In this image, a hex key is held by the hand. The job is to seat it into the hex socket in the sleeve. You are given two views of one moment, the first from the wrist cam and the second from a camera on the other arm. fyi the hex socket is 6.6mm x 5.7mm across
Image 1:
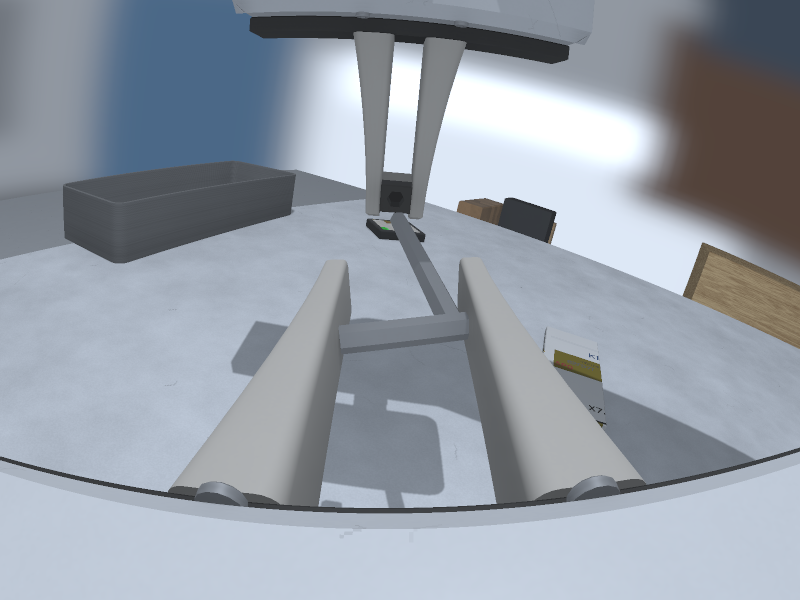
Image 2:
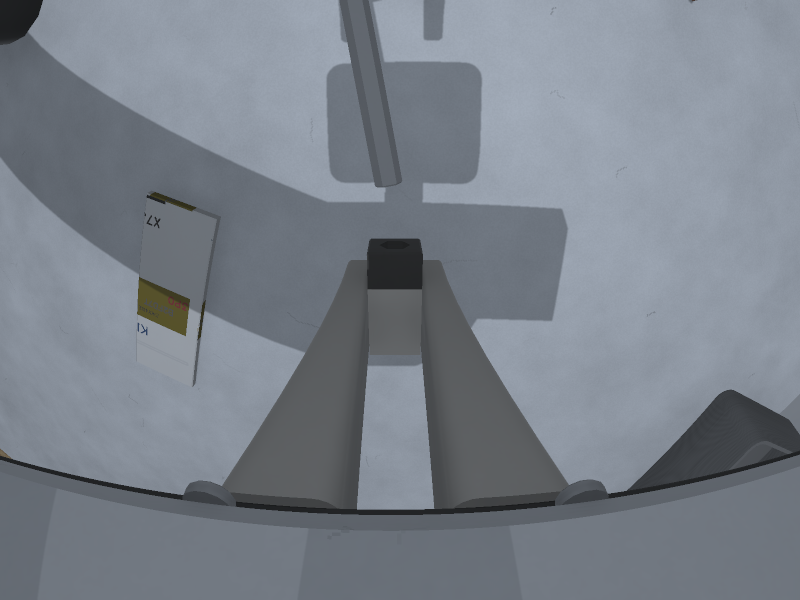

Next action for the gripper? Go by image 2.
Tilt the hex key's rear end 10° right, pivoting on its tip. Twist it 6° clockwise, as seen from its rear end. Shift the hex key 0.0012 m right and 0.0038 m closer to the camera. Then guide it straight in.
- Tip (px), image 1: [398, 219]
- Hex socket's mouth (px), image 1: [395, 199]
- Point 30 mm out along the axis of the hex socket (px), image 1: [394, 224]
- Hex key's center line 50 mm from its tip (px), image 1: [433, 287]
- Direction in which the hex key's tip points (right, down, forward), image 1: [-0.17, -0.49, 0.85]
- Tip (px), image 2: [388, 185]
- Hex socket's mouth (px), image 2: [394, 244]
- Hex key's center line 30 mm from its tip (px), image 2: [363, 47]
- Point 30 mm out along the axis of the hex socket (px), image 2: [394, 101]
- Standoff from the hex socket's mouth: 0.0122 m
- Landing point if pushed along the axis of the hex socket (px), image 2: [389, 239]
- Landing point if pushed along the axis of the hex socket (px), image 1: [398, 209]
